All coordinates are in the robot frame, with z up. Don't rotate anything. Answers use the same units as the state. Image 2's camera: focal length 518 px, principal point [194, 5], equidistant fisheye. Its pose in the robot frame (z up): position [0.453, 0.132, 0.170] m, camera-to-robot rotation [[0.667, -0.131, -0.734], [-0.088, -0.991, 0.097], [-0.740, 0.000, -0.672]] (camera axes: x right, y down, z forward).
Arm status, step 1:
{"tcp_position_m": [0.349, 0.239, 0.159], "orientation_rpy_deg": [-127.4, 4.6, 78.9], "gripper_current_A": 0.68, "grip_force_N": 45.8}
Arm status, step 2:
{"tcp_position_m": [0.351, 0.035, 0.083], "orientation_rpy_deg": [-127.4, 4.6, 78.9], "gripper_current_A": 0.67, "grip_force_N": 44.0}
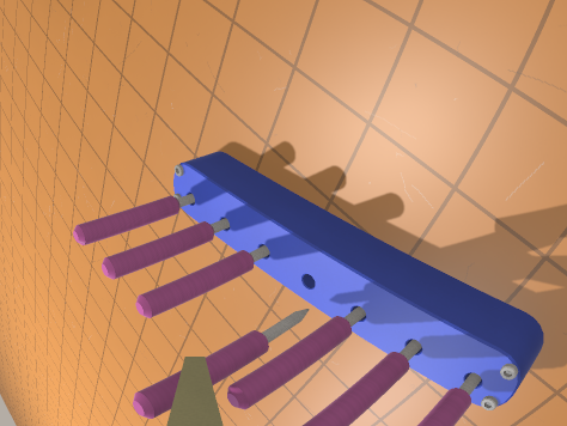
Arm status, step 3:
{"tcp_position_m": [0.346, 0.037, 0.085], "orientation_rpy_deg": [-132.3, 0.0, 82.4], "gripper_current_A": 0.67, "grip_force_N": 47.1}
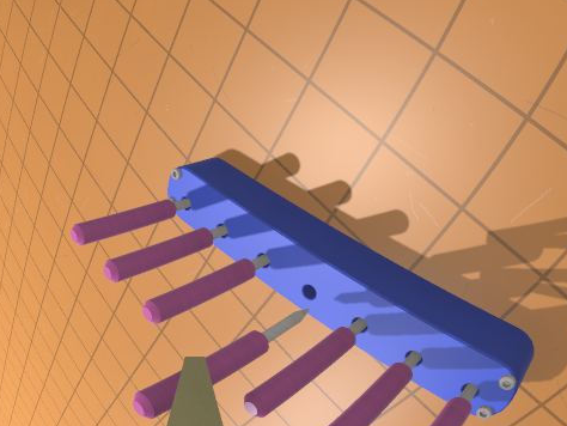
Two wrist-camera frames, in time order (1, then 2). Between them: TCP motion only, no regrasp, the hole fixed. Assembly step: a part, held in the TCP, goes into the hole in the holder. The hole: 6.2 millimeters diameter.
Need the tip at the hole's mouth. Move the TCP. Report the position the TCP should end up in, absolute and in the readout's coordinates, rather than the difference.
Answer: [0.340, 0.039, 0.076]
